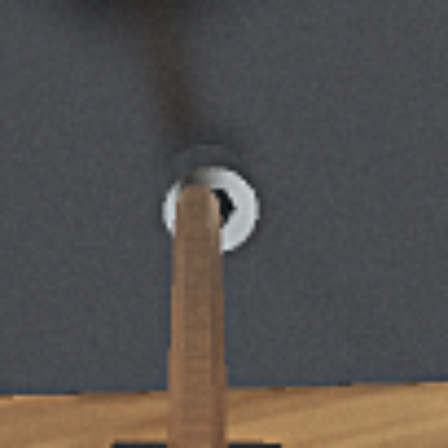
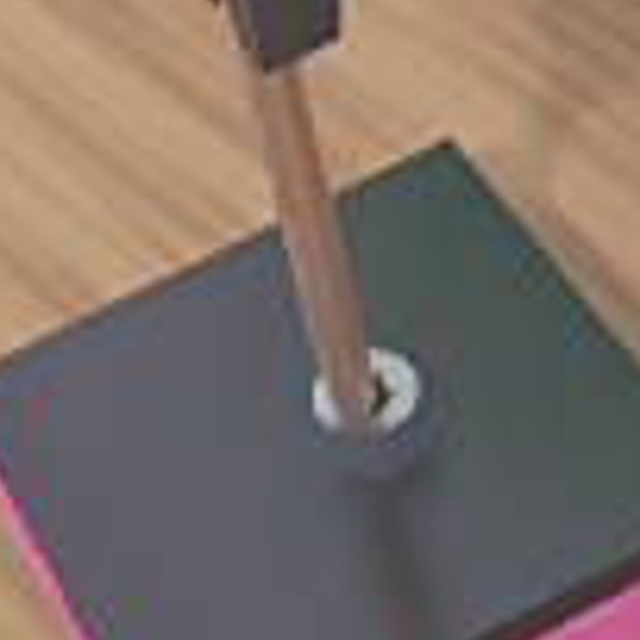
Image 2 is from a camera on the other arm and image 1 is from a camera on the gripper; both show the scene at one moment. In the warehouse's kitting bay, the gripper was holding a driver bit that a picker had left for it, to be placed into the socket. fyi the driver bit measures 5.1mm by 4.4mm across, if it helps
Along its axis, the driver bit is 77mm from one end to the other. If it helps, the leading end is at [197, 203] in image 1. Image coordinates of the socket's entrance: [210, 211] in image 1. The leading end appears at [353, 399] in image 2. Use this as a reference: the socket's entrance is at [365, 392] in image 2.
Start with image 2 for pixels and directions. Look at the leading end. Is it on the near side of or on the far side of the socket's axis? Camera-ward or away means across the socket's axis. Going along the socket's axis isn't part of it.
near side
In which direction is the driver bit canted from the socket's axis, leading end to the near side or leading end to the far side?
far side
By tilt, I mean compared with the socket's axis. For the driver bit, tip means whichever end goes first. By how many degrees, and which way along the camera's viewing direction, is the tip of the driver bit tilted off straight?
3° away from the camera
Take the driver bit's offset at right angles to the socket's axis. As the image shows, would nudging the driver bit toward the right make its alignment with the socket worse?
No
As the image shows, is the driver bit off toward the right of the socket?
No
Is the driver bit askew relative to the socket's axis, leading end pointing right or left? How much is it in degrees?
0°
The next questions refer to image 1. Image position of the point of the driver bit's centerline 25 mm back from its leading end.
[197, 302]
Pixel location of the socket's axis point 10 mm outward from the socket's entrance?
[216, 248]
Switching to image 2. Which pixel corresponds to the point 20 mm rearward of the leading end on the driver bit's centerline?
[322, 277]
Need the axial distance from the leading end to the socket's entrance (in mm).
1.9
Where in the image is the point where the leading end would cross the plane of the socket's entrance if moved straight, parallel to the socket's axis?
[356, 411]
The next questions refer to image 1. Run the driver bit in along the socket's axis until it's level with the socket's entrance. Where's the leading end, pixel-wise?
[196, 196]
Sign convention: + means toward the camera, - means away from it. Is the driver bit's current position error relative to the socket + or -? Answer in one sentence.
The error is +.
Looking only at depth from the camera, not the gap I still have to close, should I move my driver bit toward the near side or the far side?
Toward the far side.
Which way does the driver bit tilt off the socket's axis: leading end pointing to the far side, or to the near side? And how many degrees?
1° to the far side
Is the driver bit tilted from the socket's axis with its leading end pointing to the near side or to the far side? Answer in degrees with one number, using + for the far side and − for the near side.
1
